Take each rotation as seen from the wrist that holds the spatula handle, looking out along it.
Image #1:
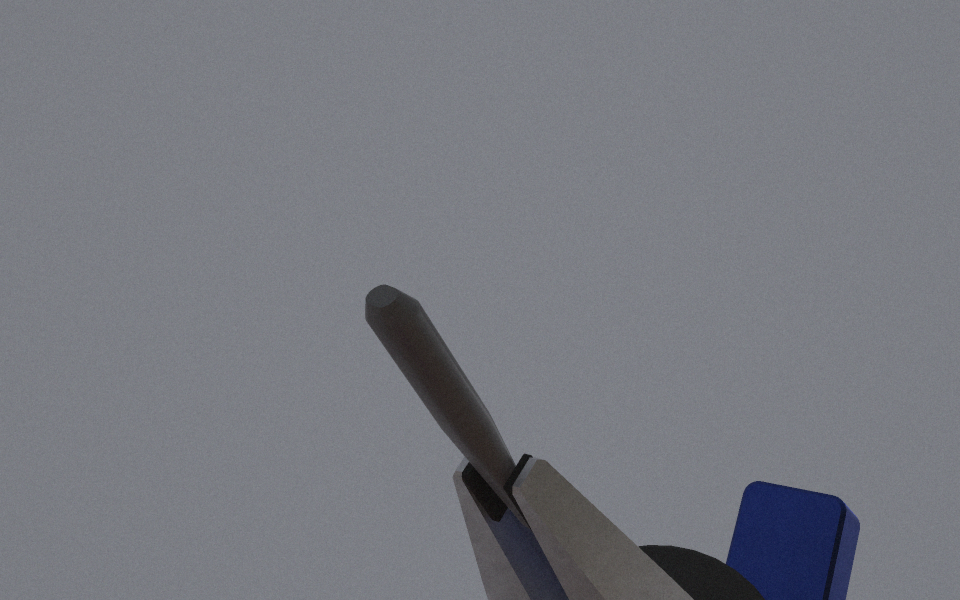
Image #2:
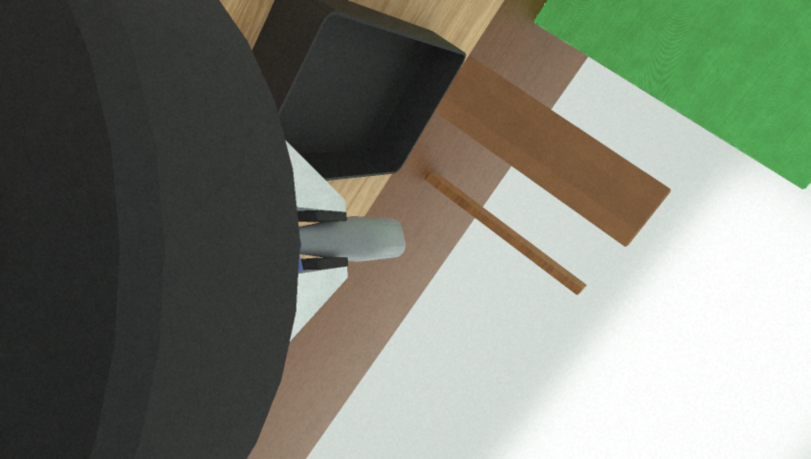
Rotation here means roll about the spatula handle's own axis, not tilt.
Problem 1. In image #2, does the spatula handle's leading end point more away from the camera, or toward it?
away
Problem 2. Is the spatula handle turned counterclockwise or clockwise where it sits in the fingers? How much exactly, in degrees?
counterclockwise, 12°
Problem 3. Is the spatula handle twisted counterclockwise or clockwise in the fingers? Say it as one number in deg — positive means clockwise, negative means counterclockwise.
-12
